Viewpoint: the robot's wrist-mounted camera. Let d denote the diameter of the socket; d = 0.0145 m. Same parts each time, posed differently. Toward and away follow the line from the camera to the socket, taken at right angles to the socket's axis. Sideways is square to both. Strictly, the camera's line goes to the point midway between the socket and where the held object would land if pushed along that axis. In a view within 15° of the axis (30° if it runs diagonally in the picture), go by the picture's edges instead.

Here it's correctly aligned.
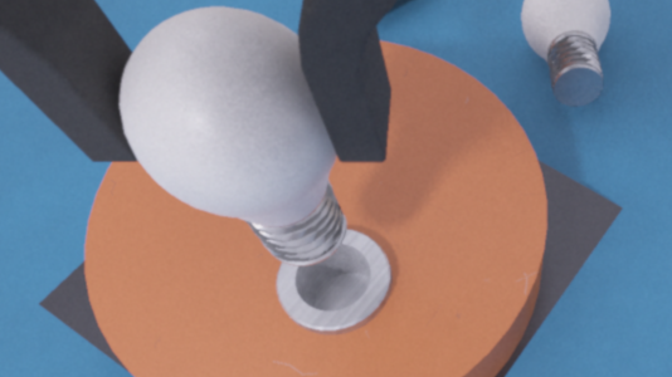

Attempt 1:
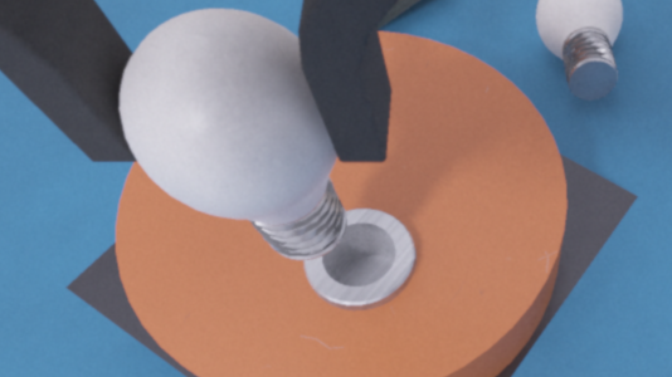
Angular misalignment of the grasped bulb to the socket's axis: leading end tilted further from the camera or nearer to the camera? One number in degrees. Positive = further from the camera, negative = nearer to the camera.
4.2

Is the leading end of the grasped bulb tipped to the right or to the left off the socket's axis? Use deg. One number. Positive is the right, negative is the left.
2.1

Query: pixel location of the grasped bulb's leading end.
(306, 224)

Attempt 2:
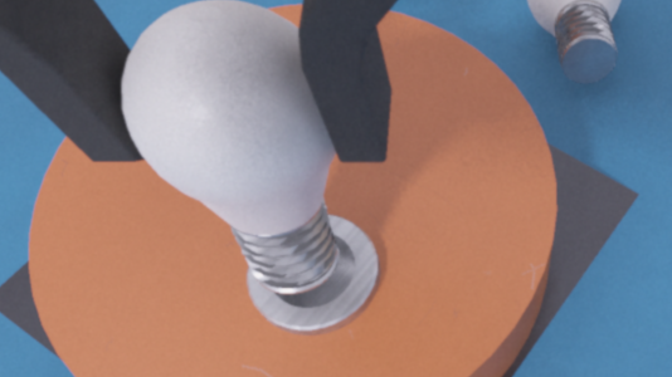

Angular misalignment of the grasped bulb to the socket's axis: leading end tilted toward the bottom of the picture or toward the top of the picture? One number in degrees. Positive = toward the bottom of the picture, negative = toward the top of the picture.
14.8

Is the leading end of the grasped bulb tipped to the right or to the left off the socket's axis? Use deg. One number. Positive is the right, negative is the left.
-0.6

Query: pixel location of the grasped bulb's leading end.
(296, 262)

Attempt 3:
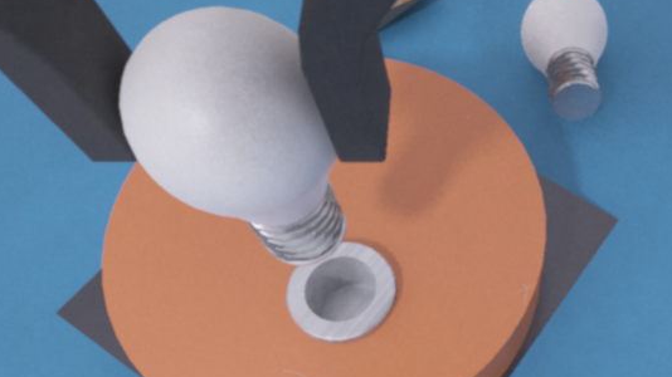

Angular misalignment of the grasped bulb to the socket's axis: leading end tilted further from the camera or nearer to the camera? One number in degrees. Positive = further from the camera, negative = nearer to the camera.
0.1

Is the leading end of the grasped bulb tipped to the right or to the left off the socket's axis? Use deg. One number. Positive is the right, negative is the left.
0.0

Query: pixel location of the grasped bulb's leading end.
(305, 230)

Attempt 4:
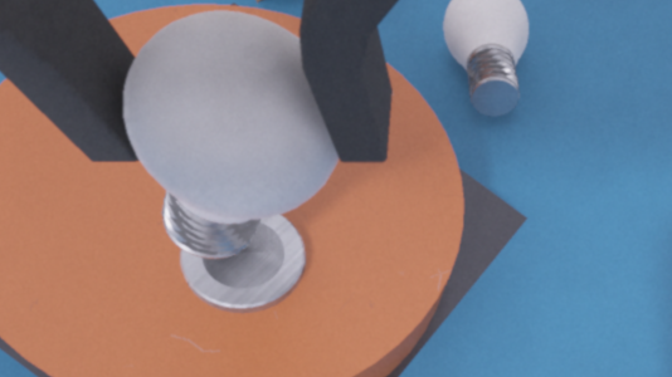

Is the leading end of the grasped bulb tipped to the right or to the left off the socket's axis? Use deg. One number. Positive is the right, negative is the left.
-14.5

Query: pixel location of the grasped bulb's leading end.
(209, 221)

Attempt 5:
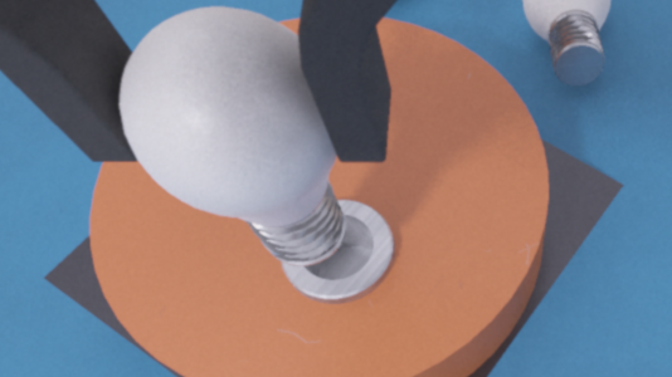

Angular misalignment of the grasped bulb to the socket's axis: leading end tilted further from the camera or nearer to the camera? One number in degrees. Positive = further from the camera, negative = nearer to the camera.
0.0

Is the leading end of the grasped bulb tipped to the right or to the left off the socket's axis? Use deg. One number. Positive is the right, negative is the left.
0.0

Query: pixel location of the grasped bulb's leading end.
(306, 231)

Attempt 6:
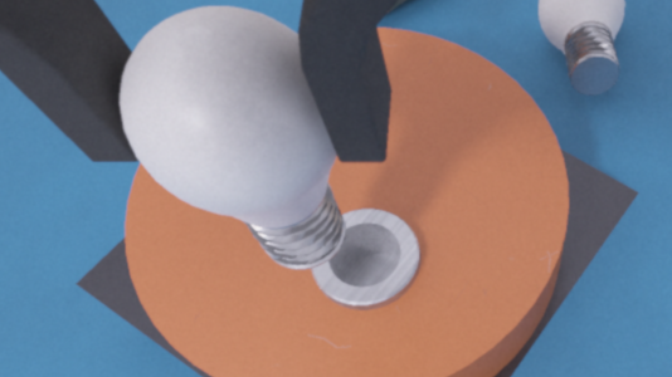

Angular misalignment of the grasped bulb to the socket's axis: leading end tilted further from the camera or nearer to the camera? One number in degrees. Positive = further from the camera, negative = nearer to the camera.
-1.6

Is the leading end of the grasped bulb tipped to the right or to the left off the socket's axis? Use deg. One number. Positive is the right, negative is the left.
-0.8

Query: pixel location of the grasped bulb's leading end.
(305, 235)

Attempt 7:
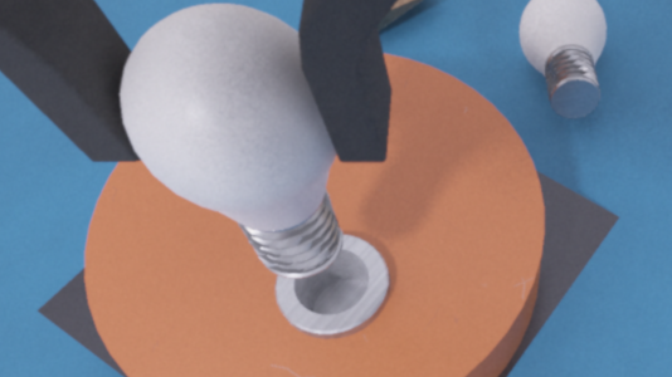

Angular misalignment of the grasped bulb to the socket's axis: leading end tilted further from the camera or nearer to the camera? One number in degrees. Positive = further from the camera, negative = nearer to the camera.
-3.4

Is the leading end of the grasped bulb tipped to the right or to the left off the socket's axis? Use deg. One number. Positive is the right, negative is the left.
-2.6

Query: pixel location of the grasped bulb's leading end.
(301, 245)
